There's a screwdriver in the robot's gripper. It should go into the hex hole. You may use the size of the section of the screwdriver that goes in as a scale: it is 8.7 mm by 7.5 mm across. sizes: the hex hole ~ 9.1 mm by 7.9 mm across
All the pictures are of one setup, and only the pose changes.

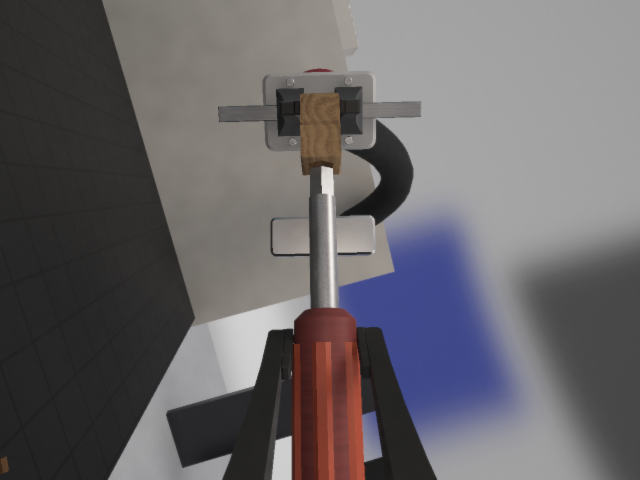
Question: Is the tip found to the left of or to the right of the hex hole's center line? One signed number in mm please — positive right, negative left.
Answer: 0
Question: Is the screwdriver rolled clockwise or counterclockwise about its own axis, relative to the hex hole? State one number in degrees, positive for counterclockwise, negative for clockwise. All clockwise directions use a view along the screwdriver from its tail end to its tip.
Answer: 0.0
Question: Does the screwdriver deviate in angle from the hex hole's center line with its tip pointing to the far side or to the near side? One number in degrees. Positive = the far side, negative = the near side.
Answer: 0.0
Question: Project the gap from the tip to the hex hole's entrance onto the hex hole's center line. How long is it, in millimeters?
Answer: 1 mm

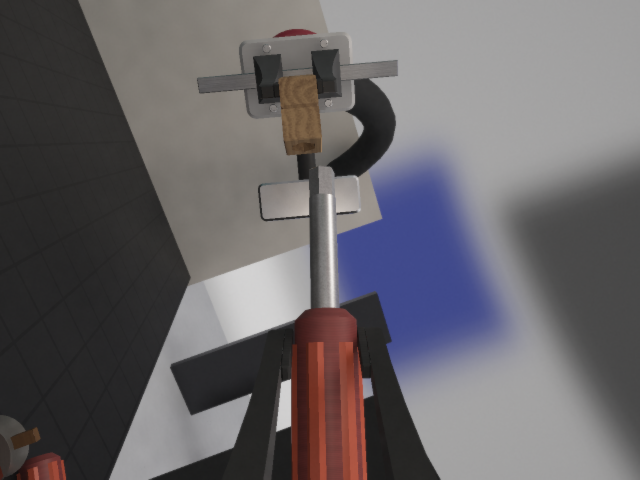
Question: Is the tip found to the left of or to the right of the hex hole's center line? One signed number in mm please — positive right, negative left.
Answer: 5
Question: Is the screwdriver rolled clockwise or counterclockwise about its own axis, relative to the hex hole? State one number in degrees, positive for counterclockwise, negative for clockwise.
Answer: 13.2
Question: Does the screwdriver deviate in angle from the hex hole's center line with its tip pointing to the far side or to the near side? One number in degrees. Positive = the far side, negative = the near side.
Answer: 6.6
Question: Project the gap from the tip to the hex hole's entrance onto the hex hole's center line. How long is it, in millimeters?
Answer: 12 mm

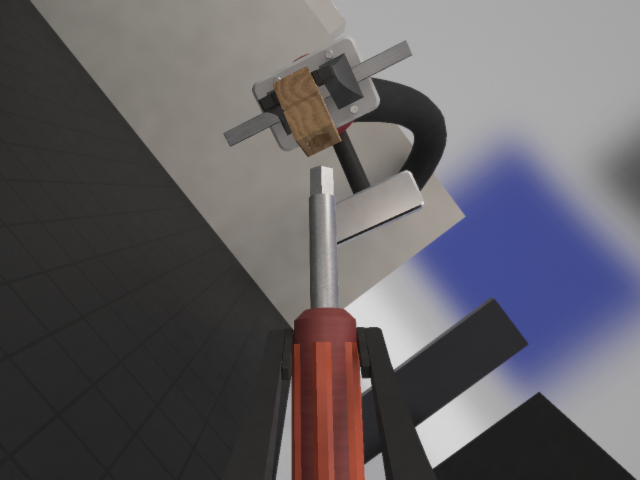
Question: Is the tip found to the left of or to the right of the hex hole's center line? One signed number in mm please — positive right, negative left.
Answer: -3
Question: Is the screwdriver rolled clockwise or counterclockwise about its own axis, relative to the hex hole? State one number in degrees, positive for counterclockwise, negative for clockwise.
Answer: -15.0
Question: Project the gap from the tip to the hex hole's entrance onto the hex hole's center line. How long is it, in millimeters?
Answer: 9 mm

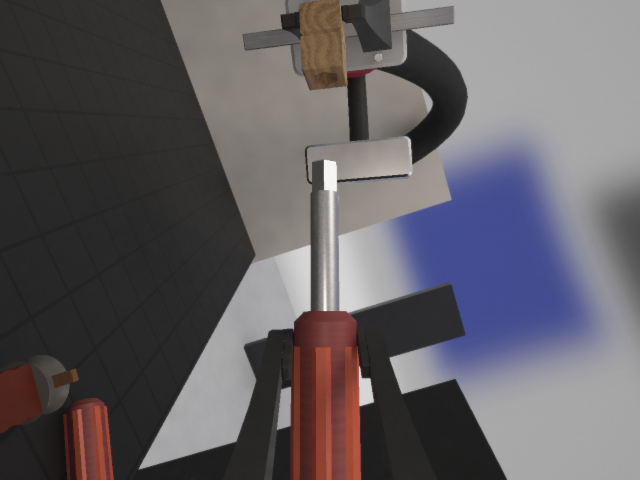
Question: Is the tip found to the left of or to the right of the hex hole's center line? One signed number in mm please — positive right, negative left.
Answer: -2
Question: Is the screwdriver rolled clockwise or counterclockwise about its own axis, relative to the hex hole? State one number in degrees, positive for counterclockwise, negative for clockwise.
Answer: -8.5
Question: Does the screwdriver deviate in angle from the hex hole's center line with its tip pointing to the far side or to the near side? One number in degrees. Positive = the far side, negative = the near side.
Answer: -0.5
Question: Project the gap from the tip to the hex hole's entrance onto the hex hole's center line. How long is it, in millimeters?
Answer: 28 mm
